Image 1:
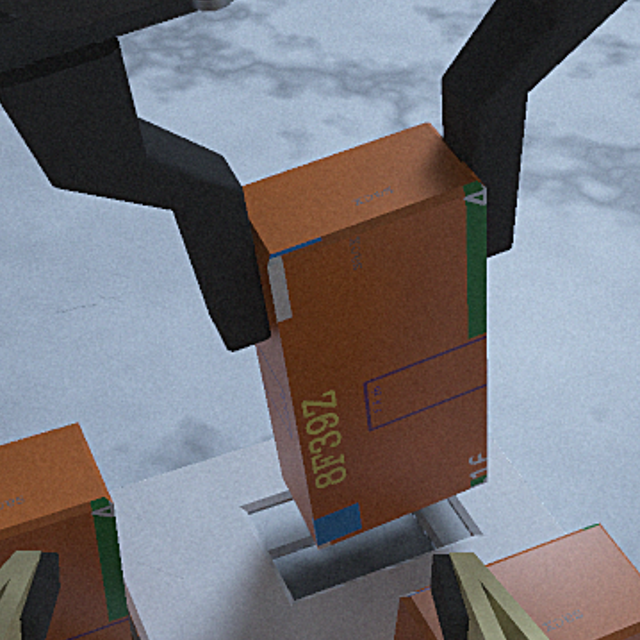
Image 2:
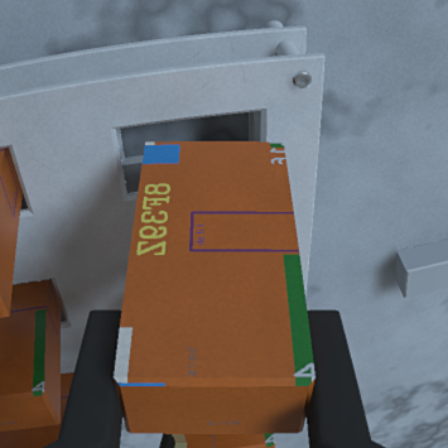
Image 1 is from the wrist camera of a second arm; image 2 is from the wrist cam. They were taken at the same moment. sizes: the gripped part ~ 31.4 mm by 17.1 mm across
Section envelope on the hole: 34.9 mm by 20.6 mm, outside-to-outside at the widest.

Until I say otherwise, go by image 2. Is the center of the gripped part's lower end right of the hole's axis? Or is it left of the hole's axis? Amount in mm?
Right, 4.5 mm

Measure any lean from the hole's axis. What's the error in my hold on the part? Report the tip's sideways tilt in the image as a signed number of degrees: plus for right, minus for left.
8°

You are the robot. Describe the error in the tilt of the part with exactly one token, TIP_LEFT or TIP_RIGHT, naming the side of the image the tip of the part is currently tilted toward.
TIP_RIGHT

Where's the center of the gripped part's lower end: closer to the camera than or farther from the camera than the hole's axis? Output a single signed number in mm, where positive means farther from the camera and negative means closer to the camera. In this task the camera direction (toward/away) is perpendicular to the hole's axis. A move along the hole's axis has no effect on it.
-0.2

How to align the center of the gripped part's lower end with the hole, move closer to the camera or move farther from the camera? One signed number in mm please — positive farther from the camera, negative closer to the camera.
+0.2

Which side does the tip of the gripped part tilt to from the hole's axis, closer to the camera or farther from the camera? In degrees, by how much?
Farther, 2°

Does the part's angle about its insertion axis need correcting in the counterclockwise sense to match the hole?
Yes.

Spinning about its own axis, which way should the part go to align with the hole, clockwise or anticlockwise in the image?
It should go anticlockwise.
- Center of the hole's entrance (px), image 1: (360, 520)
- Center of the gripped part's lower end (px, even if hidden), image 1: (383, 483)
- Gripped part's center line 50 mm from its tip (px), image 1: (361, 272)
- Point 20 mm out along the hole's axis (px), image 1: (367, 444)
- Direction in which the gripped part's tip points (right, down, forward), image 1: [0.13, 0.68, 0.72]
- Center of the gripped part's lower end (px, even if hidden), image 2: (214, 168)
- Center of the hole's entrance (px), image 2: (192, 155)
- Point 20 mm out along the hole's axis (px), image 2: (203, 207)
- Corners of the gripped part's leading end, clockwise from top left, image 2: (150, 143), (278, 143), (274, 193), (154, 193)
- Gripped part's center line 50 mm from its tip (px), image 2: (214, 335)
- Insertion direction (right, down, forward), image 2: [-0.15, -0.75, 0.65]
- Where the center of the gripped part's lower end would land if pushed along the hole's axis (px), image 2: (210, 151)
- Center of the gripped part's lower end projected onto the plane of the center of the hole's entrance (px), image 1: (380, 509)

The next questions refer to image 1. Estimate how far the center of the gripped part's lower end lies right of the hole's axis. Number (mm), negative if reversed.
+3.4

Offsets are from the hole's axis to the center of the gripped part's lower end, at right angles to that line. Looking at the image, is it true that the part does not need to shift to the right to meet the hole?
Yes
